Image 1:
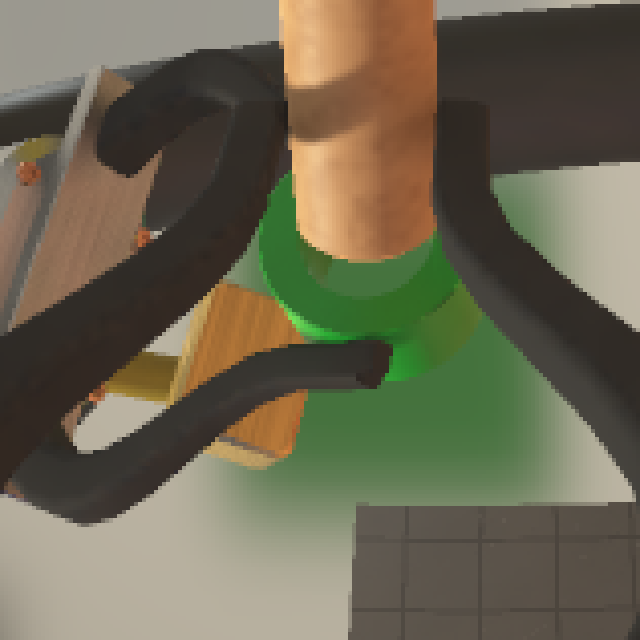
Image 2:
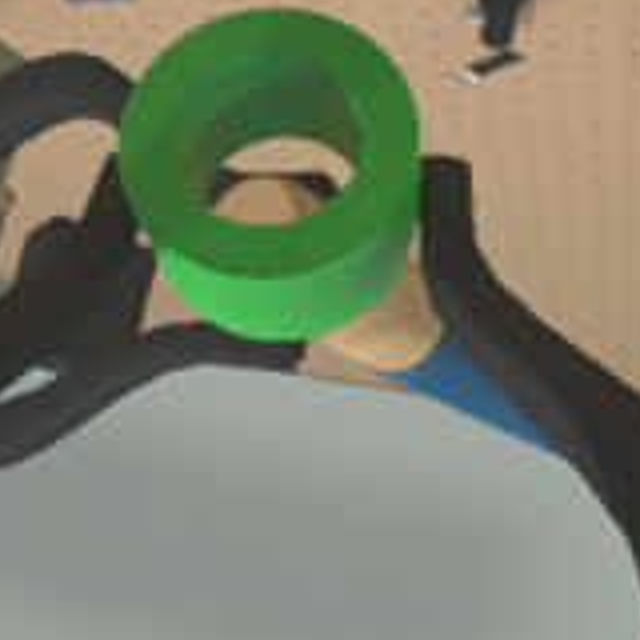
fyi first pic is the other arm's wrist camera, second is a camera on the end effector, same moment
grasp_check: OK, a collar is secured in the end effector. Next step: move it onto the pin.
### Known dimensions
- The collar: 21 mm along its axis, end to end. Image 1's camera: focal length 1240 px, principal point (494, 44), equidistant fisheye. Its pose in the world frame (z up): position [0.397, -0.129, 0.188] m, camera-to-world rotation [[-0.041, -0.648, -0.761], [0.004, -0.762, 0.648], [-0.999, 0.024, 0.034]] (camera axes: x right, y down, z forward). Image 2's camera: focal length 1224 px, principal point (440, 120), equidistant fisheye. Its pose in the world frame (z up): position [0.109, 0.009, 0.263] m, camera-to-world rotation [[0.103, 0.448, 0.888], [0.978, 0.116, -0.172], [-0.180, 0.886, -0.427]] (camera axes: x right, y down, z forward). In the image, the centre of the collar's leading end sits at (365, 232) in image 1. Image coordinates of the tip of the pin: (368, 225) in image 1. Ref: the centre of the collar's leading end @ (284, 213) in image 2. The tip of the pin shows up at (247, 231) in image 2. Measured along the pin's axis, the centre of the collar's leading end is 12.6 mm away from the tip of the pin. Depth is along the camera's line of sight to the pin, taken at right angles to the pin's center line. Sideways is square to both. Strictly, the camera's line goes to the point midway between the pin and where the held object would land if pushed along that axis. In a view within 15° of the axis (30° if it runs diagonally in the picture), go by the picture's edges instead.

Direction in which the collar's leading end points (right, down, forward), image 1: [-0.08, -0.54, -0.84]
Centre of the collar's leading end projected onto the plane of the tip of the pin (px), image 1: (361, 159)

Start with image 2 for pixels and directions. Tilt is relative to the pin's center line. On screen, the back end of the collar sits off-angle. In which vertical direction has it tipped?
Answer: Up
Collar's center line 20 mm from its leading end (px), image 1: (386, 283)
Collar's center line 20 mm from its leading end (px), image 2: (268, 139)
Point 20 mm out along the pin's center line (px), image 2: (152, 175)
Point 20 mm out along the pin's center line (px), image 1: (375, 343)

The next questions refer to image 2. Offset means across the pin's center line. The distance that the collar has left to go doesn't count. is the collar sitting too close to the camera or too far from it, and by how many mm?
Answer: too close to the camera, 16 mm

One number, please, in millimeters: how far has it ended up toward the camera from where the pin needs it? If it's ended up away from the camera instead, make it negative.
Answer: +16 mm

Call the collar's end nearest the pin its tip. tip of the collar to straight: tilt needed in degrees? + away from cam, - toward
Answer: -27°
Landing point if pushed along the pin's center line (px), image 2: (340, 248)
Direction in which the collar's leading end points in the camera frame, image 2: [-0.03, 0.46, 0.89]
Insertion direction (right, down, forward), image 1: [0.01, -0.90, -0.44]
